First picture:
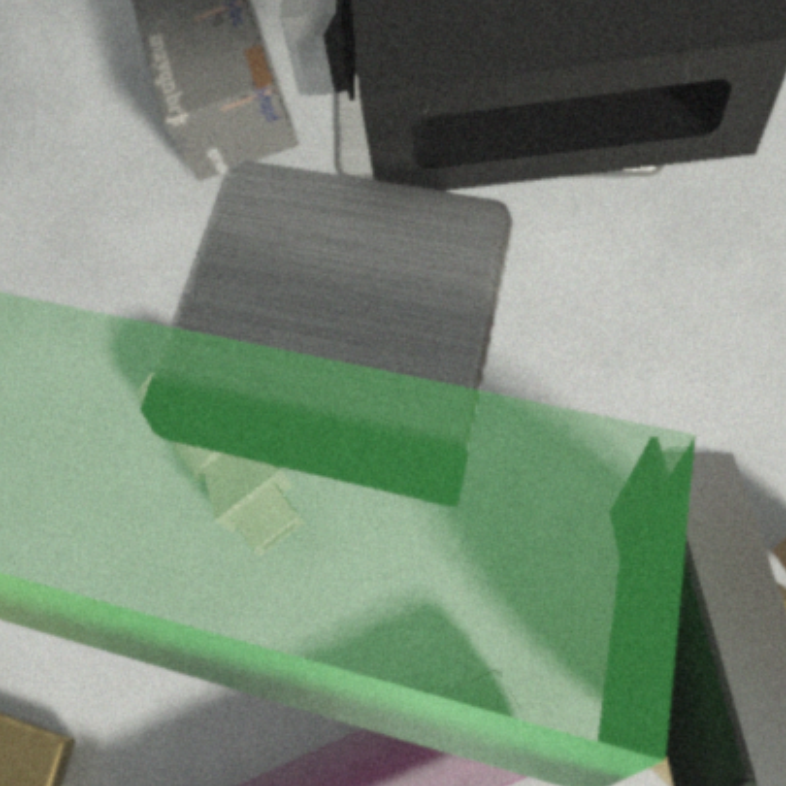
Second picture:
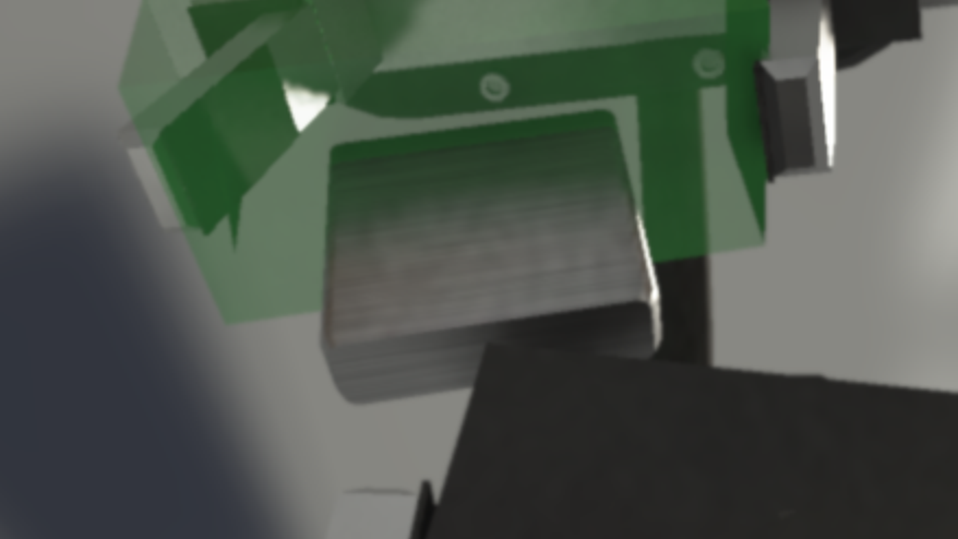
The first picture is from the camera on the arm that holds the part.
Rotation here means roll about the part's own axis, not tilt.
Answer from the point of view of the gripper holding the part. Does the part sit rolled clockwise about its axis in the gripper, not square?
No

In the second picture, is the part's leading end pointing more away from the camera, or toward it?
Toward
